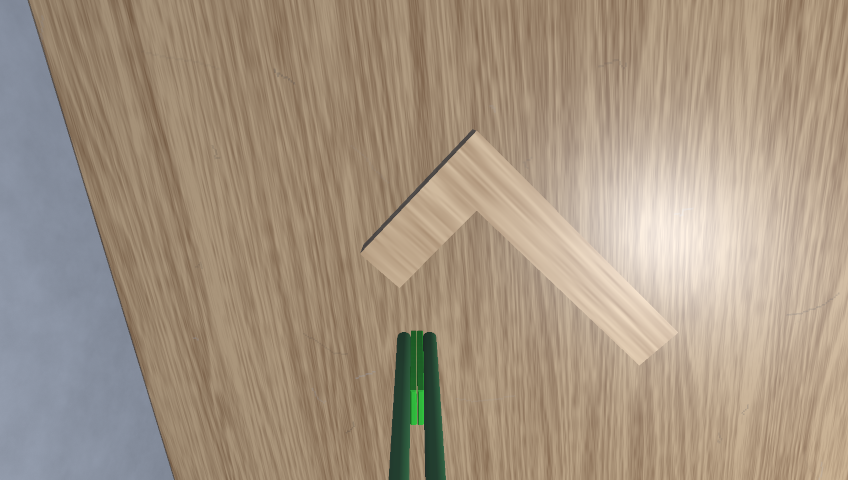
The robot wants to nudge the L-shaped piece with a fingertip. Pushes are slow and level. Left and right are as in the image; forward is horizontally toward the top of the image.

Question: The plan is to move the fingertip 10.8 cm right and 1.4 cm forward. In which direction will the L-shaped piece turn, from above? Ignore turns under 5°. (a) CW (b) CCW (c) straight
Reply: b
